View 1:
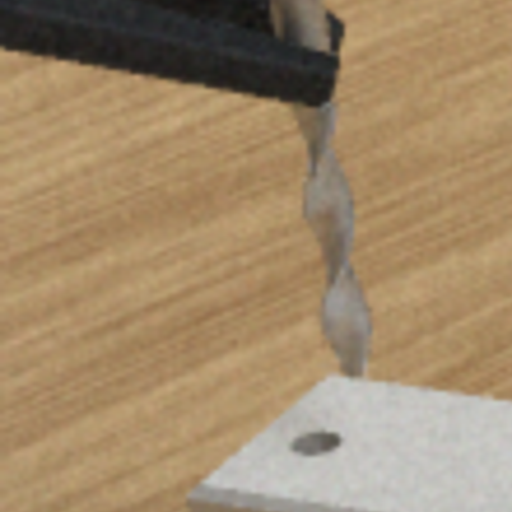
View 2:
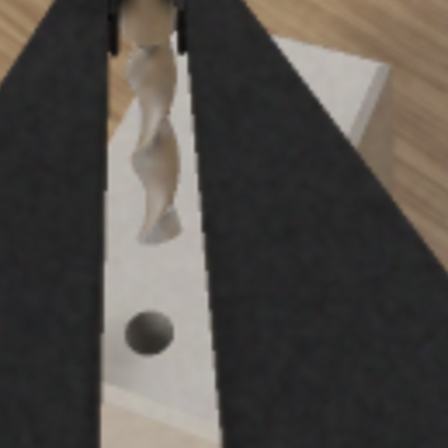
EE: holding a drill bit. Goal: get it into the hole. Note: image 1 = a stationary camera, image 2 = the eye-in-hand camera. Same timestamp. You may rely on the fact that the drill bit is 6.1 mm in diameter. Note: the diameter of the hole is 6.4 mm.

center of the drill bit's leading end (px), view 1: (352, 367)
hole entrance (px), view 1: (316, 443)
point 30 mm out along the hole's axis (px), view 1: (273, 222)
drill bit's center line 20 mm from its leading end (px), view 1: (330, 224)
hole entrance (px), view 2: (149, 333)
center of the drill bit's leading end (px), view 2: (158, 234)
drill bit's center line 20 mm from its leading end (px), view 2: (153, 127)
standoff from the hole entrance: 11 mm
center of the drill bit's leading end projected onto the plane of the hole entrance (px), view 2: (168, 286)
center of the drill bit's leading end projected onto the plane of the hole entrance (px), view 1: (367, 449)

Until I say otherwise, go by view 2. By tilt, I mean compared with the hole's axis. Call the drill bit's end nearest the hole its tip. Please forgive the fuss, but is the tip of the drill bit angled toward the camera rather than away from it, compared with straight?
Yes

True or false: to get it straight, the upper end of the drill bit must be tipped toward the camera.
True

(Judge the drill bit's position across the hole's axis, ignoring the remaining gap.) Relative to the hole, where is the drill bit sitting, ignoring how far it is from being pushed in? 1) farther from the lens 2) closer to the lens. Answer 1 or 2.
1

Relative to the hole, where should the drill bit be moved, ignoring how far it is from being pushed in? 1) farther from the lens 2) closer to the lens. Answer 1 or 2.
2

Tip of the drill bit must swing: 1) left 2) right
2

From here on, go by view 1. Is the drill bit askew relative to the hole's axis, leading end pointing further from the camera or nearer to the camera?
further

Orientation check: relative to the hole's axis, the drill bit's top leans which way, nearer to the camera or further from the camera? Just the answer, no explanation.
nearer
